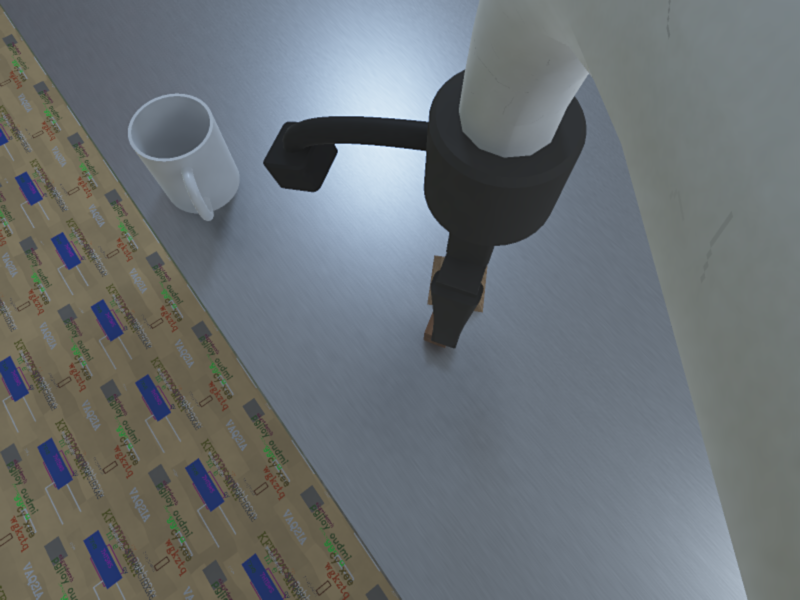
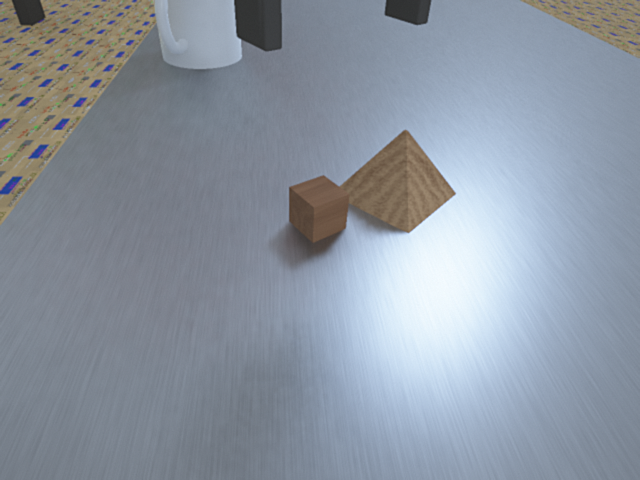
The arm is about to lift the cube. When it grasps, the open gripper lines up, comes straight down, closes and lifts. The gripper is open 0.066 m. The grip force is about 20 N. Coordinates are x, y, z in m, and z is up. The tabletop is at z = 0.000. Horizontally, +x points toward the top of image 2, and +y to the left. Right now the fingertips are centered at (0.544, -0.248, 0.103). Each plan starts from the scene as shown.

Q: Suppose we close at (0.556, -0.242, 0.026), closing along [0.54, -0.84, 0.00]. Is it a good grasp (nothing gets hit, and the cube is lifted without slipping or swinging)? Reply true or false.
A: false

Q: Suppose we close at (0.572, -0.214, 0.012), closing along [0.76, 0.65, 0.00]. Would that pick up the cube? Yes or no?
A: No

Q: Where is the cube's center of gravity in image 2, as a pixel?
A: (318, 208)
